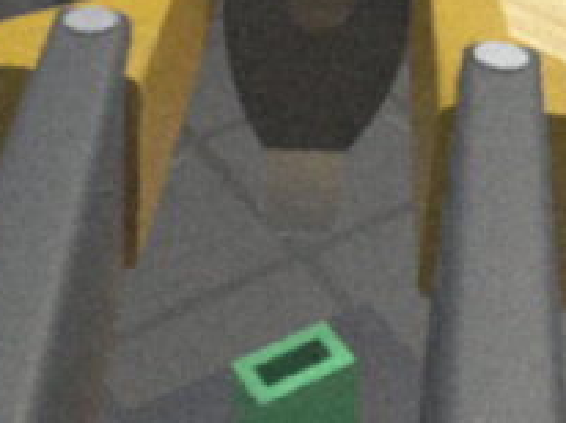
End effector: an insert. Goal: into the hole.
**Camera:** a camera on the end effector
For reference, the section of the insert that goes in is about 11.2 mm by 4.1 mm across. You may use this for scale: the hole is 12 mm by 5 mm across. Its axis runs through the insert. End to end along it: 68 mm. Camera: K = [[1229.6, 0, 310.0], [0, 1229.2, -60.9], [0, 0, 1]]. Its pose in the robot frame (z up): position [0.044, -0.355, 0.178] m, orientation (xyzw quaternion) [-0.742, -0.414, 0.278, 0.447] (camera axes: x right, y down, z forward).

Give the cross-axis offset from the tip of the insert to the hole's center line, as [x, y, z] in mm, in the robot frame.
[-0.4, -1.9, 0.0]
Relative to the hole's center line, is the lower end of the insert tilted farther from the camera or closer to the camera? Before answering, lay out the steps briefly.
Lower end at [297, 224]
30 mm back along its center line: [311, 42]
If it were straight, that would be at [286, 49]
The difference has a component of 6.1 px farther from the camera
At about 3.84 px/mm, that's 6.1 / 3.84 = 1.6 mm
Its top leans asin(1.6 / 30) = 3° that way, so its lower end points closer to the camera
Answer: Closer
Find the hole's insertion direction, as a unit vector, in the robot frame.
[0.00, 0.00, -1.00]
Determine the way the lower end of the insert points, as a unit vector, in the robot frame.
[0.00, -0.12, -0.99]
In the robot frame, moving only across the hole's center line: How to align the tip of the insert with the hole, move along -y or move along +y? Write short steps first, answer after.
Move right ≈ -1.9 mm, along [0.45, 0.89, 0.00]
Move farther from the camera ≈ -0.5 mm, along [-0.89, 0.45, 0.00]
y: -1.9 × 0.89 + -0.5 × 0.45 = -1.9 mm
Answer: -y
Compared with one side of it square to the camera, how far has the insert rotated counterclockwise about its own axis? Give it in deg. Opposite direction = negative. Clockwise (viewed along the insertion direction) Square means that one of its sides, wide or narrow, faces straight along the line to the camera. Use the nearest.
4
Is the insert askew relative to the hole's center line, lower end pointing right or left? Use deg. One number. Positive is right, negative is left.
-6
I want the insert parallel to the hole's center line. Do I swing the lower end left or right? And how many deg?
6 degrees right
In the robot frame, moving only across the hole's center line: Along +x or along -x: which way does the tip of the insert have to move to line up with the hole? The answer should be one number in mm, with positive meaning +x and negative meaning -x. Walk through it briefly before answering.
Move right ≈ -1.9 mm, along [0.45, 0.89, 0.00]
Move farther from the camera ≈ -0.5 mm, along [-0.89, 0.45, 0.00]
x: -1.9 × 0.45 + -0.5 × -0.89 = -0.4 mm
Answer: -0.4
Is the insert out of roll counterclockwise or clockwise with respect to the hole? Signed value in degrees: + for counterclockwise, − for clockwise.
-28
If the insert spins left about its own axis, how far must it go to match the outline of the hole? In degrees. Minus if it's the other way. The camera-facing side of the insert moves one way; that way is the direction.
-28
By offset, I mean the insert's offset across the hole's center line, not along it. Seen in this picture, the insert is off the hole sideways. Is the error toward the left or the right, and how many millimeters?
Toward the right, 1.9 mm
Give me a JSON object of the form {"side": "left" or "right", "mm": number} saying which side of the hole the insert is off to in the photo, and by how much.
{"side": "right", "mm": 1.9}
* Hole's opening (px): [293, 361]
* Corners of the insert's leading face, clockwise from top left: [267, 216], [326, 218], [327, 232], [267, 230]
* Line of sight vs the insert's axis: 54 degrees
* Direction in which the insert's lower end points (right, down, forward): [-0.07, 0.92, 0.39]
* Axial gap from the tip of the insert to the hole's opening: 26.4 mm
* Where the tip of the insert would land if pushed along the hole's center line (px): [305, 358]
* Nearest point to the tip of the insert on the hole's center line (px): [284, 227]
